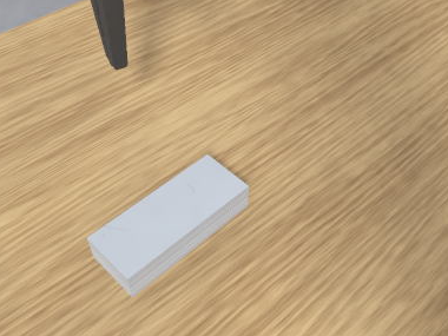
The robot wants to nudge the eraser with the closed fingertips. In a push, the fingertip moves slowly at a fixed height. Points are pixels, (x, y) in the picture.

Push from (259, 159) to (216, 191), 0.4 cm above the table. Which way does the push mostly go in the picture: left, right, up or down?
left

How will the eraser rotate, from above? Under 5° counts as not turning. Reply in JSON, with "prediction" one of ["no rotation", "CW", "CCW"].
{"prediction": "no rotation"}
